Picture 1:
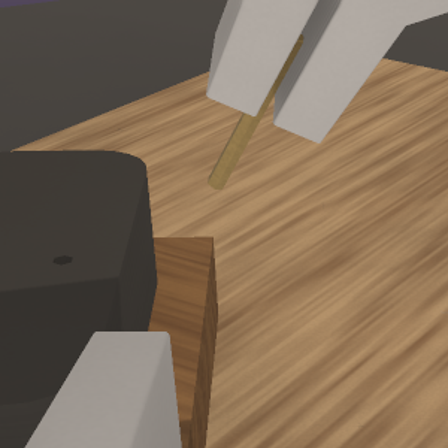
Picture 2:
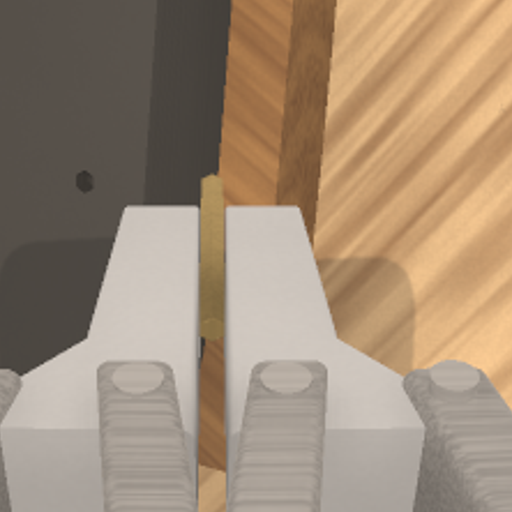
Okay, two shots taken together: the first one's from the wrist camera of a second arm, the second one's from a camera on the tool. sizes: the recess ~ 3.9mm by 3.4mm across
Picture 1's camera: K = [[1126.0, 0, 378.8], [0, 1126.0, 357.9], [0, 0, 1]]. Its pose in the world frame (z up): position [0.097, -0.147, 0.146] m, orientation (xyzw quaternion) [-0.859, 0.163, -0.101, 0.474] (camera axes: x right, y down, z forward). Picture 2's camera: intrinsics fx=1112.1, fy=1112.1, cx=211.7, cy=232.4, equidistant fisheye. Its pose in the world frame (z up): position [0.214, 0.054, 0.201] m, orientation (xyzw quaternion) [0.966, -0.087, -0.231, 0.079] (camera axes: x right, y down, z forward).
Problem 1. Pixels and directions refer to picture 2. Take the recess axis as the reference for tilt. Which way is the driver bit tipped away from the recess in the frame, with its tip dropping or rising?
rising
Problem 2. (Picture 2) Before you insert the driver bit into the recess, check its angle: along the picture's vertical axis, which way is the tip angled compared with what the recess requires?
Up
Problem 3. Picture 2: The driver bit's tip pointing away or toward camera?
away
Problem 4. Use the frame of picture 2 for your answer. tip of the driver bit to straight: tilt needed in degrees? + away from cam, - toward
-18°
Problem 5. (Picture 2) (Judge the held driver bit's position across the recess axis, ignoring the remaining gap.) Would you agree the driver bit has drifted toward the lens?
Yes
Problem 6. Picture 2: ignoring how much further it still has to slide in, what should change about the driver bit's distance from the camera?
make it farther
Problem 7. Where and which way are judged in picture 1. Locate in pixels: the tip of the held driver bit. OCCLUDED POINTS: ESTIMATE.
(215, 184)
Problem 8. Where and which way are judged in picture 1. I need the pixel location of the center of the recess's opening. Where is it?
(62, 260)
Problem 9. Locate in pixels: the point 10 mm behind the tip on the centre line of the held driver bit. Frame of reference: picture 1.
(236, 145)
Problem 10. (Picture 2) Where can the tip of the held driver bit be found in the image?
(212, 184)
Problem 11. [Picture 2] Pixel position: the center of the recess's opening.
(84, 181)
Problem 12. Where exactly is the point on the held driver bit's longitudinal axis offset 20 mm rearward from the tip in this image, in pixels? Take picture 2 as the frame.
(212, 259)
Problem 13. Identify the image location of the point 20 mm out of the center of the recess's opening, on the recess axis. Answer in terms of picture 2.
(12, 202)
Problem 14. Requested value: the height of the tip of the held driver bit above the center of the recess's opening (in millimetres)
12
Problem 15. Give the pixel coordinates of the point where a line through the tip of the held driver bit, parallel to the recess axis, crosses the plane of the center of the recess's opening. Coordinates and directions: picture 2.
(247, 171)
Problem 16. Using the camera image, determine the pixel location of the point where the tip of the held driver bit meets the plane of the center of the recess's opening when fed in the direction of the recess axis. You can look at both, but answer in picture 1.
(218, 243)
